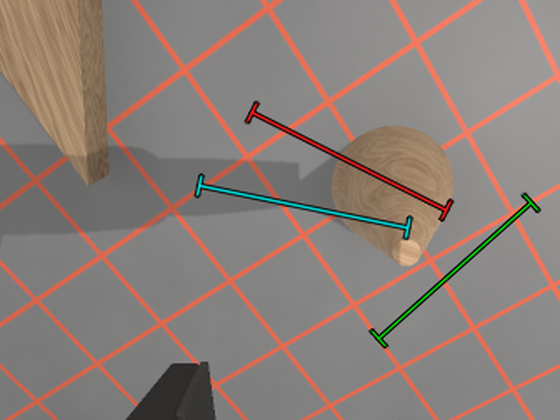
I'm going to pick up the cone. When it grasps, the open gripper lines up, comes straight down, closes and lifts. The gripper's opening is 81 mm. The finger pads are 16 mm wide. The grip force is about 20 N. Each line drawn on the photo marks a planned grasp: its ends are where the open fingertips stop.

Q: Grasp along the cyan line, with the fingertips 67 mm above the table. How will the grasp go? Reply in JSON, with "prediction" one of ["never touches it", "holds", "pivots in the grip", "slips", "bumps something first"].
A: {"prediction": "bumps something first"}
